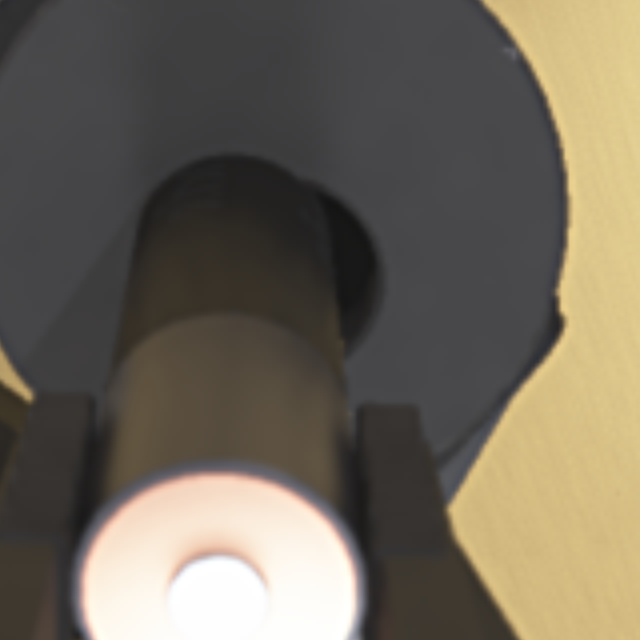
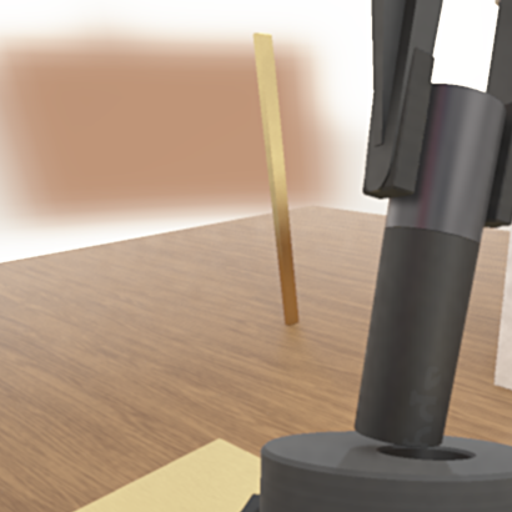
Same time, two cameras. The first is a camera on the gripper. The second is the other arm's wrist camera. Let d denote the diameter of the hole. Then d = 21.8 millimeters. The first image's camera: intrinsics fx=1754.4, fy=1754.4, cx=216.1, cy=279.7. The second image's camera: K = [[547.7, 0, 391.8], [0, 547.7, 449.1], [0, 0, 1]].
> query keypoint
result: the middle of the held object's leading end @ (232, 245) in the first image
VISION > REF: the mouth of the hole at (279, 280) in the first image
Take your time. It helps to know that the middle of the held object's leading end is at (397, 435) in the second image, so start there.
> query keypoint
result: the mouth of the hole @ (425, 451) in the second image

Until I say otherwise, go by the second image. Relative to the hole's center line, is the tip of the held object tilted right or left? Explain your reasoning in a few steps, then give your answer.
Tip at (397, 435)
50 mm back along its center line: (437, 208)
If it were straight, that would be at (409, 210)
The difference has a component of 27.4 px right
At about 4.64 px/mm, that's 27.4 / 4.64 = 5.9 mm
Its rear end leans asin(5.9 / 50) = 7° that way, so its tip points left
Answer: left
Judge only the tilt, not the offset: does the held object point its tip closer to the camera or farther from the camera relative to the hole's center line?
farther
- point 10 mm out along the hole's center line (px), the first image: (276, 303)
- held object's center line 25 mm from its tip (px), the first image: (228, 338)
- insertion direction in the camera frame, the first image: [0.07, -0.24, 0.97]
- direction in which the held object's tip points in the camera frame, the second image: [-0.16, 0.96, 0.23]
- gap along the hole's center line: 3.3 mm
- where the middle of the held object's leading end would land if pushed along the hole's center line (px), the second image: (397, 449)
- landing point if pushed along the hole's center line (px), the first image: (234, 239)
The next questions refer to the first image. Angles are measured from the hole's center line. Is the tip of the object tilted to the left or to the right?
The tip is tilted to the left.
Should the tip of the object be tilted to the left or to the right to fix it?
The tip should be tilted to the right.
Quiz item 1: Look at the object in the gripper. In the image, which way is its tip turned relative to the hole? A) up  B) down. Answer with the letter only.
A
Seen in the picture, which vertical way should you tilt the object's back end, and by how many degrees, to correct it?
Up, 8°
